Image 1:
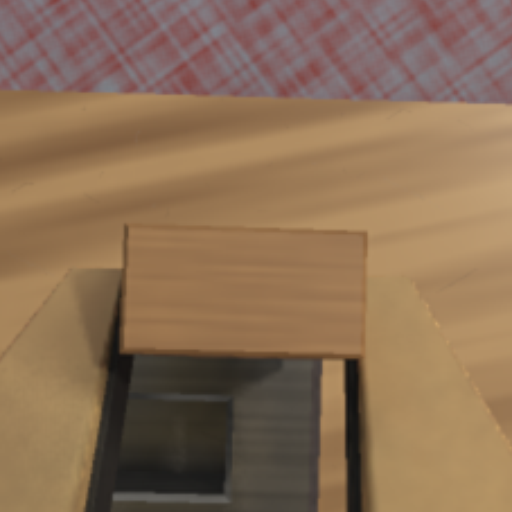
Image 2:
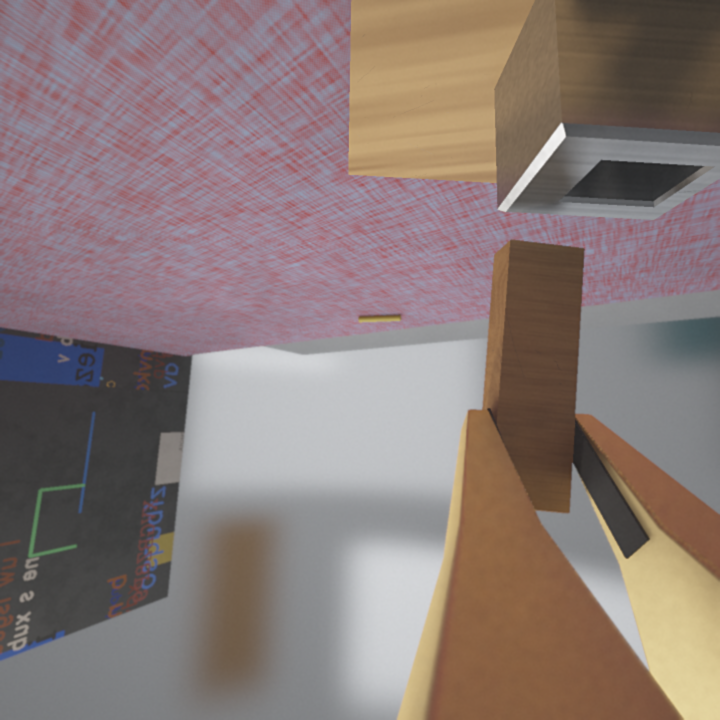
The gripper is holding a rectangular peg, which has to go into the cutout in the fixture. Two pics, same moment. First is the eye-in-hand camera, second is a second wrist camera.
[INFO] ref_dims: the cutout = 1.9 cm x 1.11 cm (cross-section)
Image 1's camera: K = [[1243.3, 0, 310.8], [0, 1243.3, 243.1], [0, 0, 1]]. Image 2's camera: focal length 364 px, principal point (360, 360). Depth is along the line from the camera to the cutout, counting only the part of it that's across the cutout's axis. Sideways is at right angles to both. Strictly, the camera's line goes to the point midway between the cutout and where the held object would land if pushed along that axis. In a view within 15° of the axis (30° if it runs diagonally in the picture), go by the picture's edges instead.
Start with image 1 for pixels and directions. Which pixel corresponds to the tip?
(231, 319)
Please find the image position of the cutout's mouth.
(145, 447)
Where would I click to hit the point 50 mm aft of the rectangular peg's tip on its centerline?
(242, 296)
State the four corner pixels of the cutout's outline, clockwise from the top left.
(66, 397), (226, 402), (224, 496), (63, 492)
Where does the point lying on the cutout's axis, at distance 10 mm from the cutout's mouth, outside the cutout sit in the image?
(133, 460)
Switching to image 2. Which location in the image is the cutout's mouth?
(630, 185)
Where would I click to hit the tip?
(537, 250)
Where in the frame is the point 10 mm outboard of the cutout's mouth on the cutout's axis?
(634, 234)
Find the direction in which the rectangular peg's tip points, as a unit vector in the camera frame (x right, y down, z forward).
[0.10, -0.99, 0.08]
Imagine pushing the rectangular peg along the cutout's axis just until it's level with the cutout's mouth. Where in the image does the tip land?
(536, 225)
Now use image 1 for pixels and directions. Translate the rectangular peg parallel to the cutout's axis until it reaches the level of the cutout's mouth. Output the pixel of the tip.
(234, 317)
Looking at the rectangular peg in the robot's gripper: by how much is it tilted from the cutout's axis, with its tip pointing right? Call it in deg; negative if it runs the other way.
-4.0
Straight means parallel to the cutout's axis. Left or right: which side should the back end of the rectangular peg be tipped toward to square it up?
Left
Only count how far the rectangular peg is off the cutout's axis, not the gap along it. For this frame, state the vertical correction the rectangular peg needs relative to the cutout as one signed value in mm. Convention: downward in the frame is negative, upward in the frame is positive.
-15.4 mm
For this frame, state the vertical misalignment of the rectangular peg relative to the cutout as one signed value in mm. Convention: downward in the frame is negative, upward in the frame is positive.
+15.4 mm
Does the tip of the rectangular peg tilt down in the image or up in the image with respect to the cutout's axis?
down
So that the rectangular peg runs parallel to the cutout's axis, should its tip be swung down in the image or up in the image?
up
